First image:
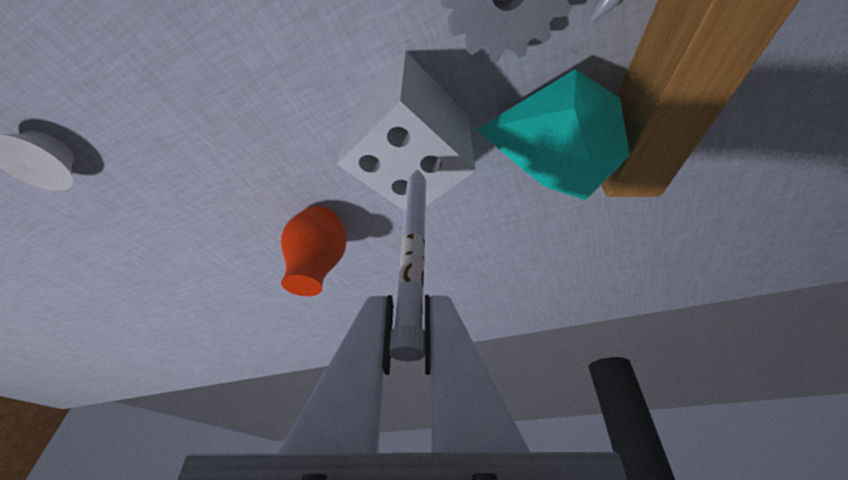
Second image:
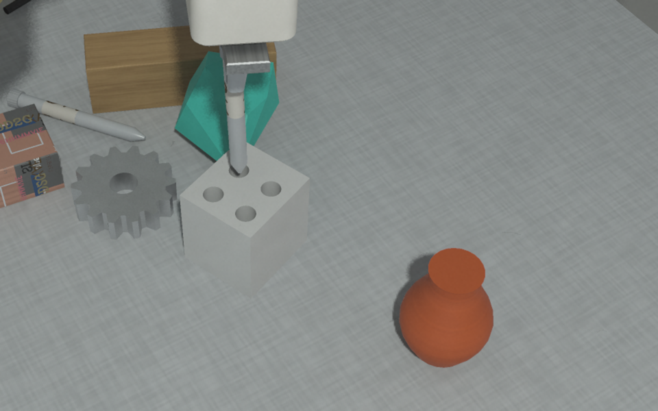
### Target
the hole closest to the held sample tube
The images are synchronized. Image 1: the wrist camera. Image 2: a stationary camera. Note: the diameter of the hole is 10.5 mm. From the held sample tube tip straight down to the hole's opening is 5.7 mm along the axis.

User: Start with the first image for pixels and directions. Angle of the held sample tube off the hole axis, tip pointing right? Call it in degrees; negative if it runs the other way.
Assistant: 1

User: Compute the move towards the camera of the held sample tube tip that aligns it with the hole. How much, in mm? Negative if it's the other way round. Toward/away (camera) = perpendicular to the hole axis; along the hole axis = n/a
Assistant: 0

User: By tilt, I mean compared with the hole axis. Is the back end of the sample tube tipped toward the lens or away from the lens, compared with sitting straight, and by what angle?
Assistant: Toward the lens, 2°

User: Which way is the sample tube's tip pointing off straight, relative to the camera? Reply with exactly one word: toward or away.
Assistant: away
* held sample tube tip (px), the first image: (417, 171)
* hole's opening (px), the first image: (430, 164)
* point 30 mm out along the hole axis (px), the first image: (431, 208)
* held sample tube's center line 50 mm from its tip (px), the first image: (412, 254)
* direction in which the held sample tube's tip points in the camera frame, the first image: [0.02, -0.74, 0.67]
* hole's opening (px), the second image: (238, 170)
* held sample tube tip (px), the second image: (239, 171)
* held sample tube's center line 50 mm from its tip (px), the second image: (235, 102)
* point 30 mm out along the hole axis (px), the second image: (238, 129)
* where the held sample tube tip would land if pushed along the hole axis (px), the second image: (239, 179)
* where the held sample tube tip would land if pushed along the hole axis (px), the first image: (417, 163)
